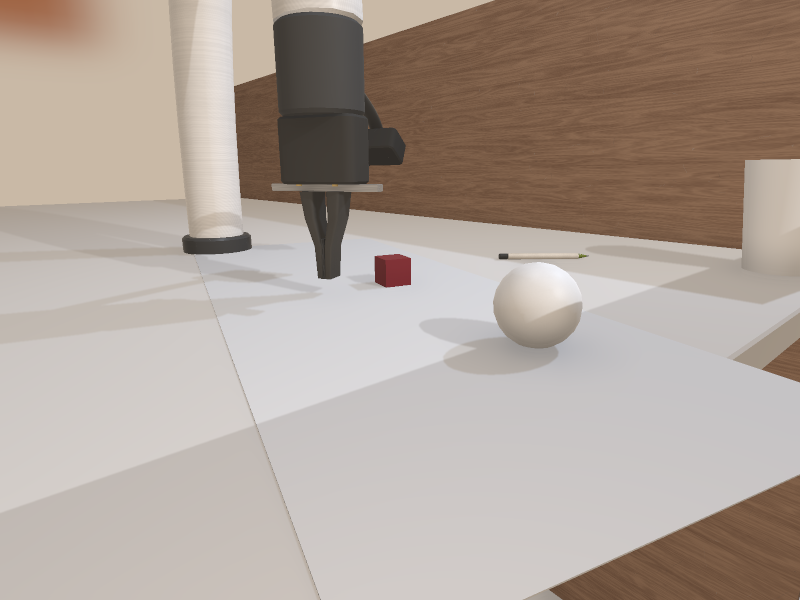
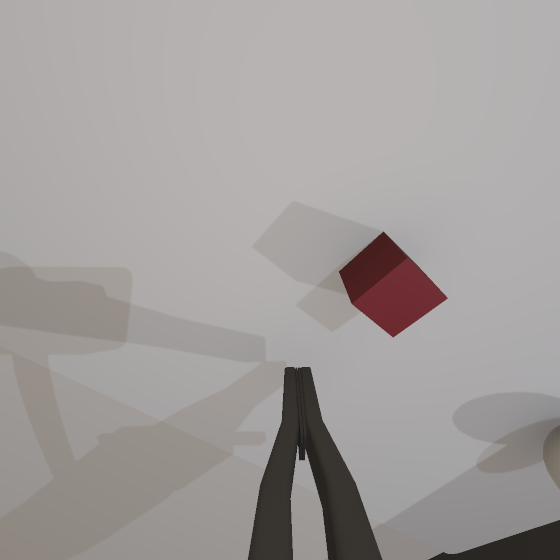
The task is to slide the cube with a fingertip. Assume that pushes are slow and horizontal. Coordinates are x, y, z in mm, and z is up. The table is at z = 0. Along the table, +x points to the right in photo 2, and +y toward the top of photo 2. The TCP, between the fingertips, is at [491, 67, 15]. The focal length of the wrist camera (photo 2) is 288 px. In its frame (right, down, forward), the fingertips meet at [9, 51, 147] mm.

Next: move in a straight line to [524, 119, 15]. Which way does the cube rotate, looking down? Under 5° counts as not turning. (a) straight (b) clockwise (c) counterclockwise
a
